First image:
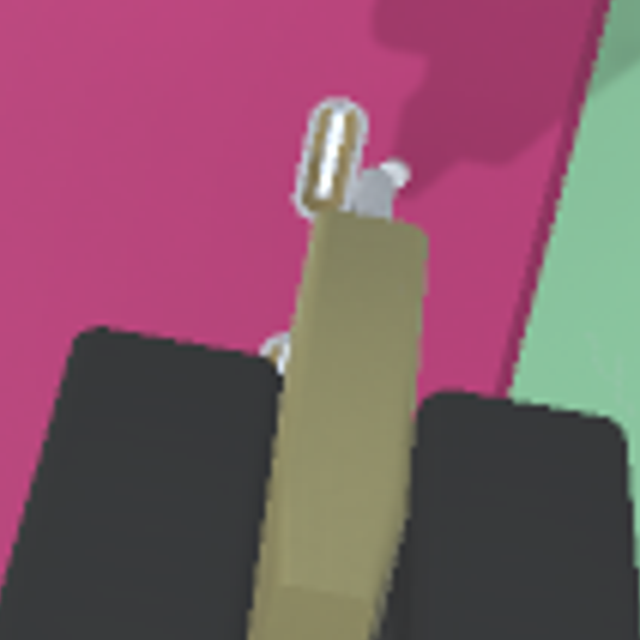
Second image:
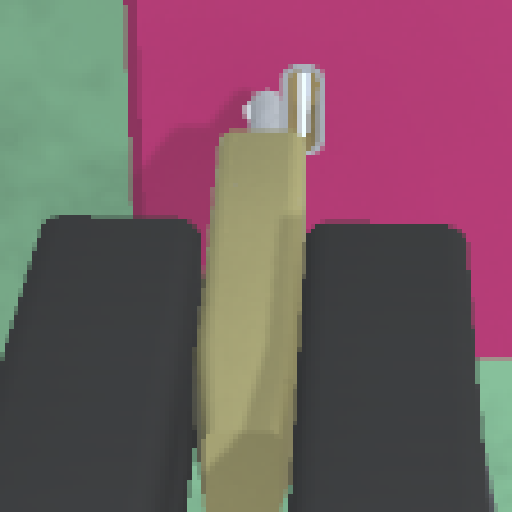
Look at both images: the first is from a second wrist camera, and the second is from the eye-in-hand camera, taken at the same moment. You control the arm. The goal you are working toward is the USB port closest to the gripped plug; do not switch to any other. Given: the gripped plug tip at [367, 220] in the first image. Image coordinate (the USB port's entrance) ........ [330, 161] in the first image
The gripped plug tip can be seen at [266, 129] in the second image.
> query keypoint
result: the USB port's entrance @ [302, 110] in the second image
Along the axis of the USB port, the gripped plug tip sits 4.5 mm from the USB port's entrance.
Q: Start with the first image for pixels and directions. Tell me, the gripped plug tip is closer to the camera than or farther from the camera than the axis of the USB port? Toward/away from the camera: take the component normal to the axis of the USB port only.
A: farther
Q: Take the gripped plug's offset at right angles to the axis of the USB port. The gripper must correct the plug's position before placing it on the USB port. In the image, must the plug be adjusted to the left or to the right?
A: To the left
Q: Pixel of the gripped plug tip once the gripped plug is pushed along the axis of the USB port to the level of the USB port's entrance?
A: [371, 181]
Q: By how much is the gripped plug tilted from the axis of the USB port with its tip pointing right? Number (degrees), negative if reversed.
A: 1
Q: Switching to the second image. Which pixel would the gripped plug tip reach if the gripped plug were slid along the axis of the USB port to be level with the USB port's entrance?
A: [269, 100]
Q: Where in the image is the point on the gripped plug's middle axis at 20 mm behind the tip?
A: [255, 289]
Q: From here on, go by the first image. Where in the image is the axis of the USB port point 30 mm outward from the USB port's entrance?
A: [291, 468]
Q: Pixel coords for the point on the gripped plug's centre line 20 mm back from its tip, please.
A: [341, 419]
